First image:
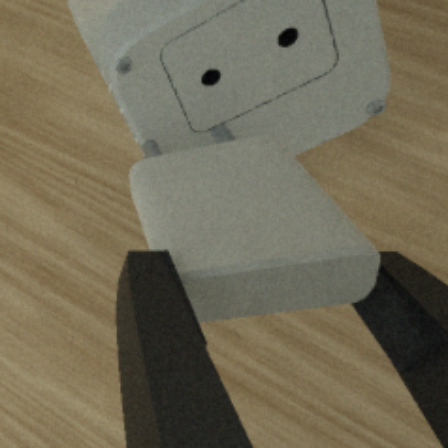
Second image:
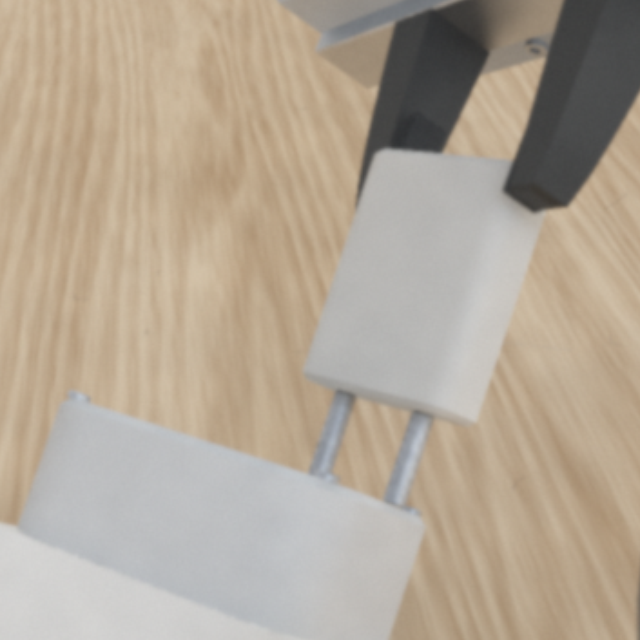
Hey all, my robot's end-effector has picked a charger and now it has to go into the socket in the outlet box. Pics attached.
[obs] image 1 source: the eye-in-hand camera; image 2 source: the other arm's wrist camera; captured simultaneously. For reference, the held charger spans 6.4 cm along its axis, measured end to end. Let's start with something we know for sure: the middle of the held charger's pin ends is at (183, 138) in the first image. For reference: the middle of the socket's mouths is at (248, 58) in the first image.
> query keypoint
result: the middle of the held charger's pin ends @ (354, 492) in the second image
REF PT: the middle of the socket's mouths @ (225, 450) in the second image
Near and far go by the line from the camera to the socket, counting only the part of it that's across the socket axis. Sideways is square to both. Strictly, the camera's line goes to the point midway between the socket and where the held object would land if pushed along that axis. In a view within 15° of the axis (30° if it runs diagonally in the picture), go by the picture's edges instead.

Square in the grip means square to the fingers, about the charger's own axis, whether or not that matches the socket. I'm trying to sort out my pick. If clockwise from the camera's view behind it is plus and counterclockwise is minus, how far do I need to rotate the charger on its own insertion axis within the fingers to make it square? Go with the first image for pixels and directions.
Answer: 17°
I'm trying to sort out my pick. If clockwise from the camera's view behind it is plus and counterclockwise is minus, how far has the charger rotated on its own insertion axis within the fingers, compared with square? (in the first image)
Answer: -17°
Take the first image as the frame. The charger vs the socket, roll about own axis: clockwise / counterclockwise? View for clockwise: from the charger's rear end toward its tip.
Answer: clockwise
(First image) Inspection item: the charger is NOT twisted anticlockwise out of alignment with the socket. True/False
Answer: True
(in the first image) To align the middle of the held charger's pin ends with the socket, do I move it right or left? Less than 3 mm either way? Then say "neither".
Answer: right
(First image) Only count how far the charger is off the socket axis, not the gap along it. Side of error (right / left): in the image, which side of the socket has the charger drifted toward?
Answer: Left
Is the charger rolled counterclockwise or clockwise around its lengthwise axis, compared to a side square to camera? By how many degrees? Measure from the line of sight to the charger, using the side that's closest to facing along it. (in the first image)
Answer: clockwise, 21°
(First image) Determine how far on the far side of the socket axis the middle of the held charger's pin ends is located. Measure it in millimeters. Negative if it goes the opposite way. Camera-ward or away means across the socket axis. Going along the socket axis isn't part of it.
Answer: +8.5
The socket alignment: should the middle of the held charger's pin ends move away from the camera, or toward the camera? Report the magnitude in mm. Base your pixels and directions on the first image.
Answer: toward, 8.5 mm
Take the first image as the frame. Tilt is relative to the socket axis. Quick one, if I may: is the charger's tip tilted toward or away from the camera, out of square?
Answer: Away
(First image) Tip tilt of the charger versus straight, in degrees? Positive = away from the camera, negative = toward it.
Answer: +2°
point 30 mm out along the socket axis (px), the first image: (300, 107)
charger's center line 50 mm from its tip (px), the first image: (244, 244)
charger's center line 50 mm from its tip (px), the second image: (438, 239)
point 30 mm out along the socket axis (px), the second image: (277, 297)
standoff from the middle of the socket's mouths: 0.4 mm
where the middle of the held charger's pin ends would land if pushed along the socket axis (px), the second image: (353, 493)
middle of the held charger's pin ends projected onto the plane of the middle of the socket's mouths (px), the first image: (183, 137)
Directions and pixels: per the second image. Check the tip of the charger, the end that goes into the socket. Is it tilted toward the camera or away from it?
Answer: Away from it
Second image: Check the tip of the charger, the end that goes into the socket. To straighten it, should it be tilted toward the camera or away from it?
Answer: Toward the camera
